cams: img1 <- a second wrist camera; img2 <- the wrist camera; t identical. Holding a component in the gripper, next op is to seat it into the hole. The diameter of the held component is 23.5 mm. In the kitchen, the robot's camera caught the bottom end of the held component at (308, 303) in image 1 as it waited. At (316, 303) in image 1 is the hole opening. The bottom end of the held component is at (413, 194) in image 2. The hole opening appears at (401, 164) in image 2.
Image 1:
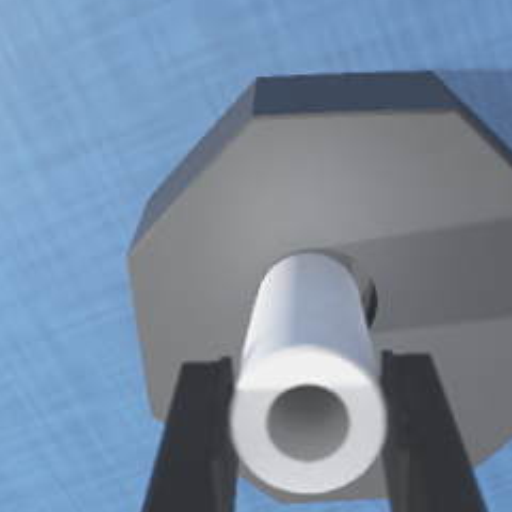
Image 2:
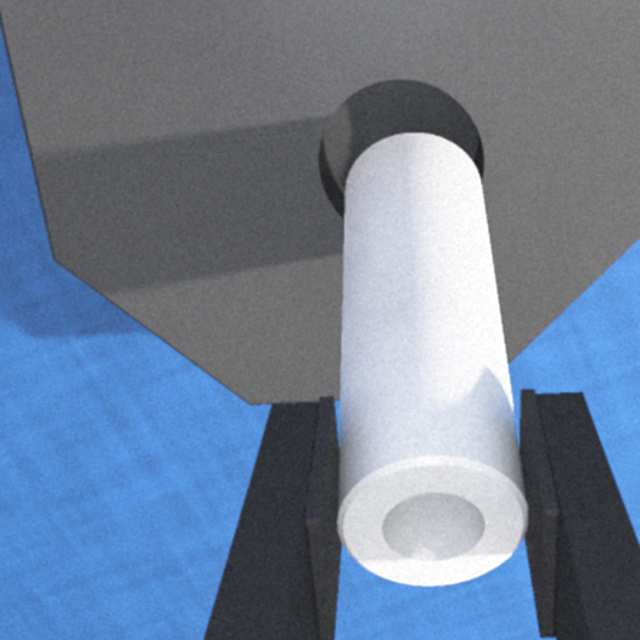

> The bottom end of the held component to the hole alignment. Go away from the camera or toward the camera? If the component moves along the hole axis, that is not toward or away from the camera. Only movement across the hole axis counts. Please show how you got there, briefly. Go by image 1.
Image 1: leading end at (308, 303), hole at (316, 303)
Image 2: leading end at (413, 194), hole at (401, 164)
Let g be the gap along the axis, d the offset away from image 1's camera, and s the offset to the right in image 1
s ≈ -1.8 mm
In image 1 it looks -0.3 mm out along the axis: 0.46 g + 0.89 d + 0.01 s = -0.3
In image 2 it looks 5.1 mm out along the axis: 0.27 g - 0.96 d + 0.07 s = 5.1
Solving: g = 6.4 mm, d = -3.6 mm
Answer: away

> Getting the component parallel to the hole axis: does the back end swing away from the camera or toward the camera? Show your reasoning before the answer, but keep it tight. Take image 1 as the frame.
Leading end at (308, 303)
50 mm back along its center line: (308, 368)
If it were straight, that would be at (314, 429)
The difference has a component of 56.5 px toward the camera
At about 4.66 px/mm, that's 56.5 / 4.66 = 12.1 mm
Its back end leans asin(12.1 / 50) = 14° that way, so its leading end points away from the camera
Answer: away

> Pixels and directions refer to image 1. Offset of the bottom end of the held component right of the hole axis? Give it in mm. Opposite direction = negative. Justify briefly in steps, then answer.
Leading end at (308, 303), hole at (316, 303)
Gap along the axis ≈ 6.5 mm
Pushed straight in, it lands at (308, 290)
Its miss has a component of 7.8 px left
Scale that way ≈ 4.22 px/mm
Offset = 7.8 / 4.22 = 1.8 mm
Answer: -1.8

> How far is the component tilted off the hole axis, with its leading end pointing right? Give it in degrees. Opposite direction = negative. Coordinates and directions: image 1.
1

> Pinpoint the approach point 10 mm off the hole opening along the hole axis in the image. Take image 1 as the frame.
(317, 324)

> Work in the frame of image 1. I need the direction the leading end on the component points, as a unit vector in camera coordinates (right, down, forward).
[-0.02, -0.32, 0.95]

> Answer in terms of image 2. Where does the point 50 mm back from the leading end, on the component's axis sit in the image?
(425, 383)

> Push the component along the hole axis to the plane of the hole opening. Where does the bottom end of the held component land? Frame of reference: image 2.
(413, 183)
